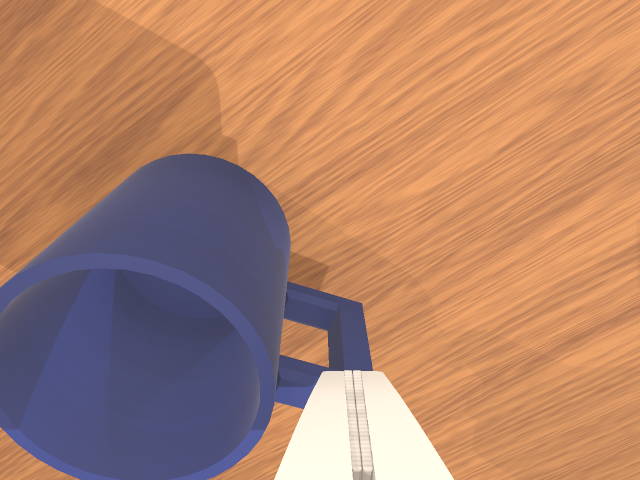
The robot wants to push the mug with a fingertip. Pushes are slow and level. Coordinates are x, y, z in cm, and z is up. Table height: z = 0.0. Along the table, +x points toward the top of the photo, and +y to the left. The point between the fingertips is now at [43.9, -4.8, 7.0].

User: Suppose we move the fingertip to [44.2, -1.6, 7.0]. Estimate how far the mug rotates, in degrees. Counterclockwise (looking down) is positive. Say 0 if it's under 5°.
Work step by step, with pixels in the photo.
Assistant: The push goes from [351, 376] to [225, 368].
In the photo, it goes mostly left.
The center of mass is at [195, 294]. Projected to the push's height, it's at [165, 365].
The push's line passes through the center of mass.
Pushing left, through the center of mass, slides it with almost no turn.
Answer: 0
